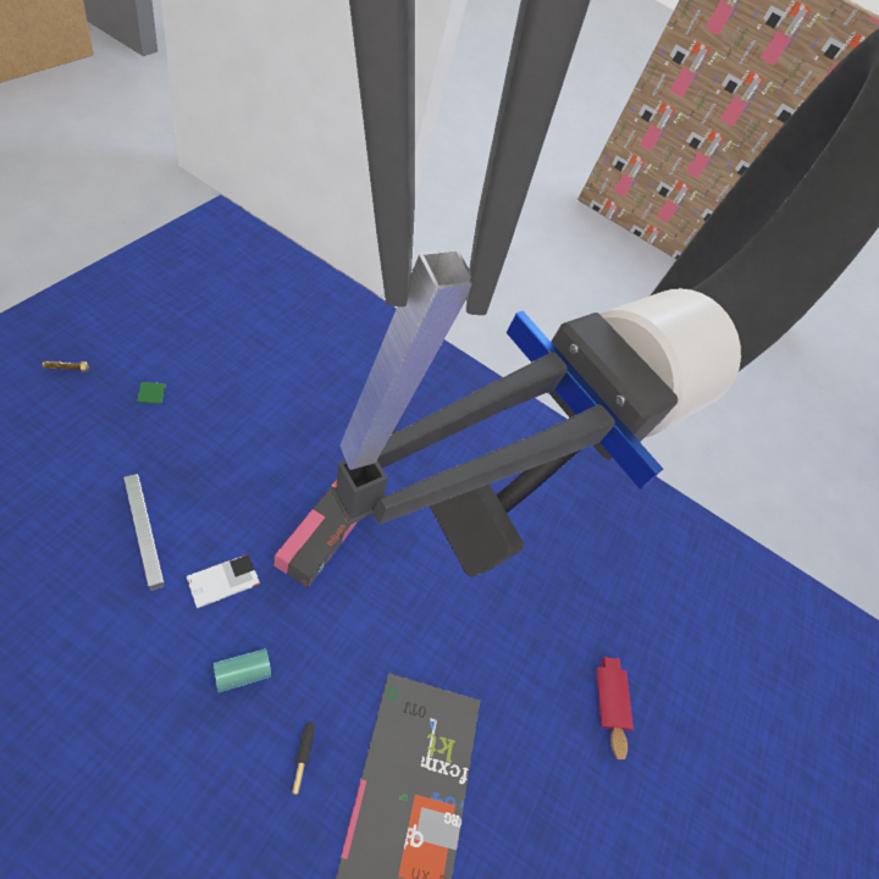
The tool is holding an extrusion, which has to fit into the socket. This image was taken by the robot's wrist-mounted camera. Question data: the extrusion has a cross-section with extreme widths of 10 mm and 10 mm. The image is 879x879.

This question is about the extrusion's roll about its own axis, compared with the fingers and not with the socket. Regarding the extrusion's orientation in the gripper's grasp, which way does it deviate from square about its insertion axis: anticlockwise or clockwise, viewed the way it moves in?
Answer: Anticlockwise

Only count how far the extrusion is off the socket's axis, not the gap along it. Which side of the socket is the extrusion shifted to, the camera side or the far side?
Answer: The far side, 1 mm.

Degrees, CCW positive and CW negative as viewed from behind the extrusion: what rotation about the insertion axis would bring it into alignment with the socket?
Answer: 5.1°

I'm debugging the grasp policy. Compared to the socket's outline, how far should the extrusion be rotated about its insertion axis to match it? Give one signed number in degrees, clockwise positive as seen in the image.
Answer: -5.1°

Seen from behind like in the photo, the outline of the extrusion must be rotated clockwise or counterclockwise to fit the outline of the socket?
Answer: counterclockwise

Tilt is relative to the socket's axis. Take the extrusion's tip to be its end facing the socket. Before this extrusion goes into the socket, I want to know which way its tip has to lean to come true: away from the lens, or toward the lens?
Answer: Toward the lens

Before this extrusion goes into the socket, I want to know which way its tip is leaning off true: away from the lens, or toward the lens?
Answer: Away from the lens

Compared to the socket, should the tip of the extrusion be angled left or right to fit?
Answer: Right.

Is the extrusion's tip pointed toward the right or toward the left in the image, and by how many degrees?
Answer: Toward the left, 8.6°

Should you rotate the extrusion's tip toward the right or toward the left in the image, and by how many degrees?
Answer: Toward the right, 8.6°

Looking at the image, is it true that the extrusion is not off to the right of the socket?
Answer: Yes

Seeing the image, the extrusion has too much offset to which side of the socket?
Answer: The left

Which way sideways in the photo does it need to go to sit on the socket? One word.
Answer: right
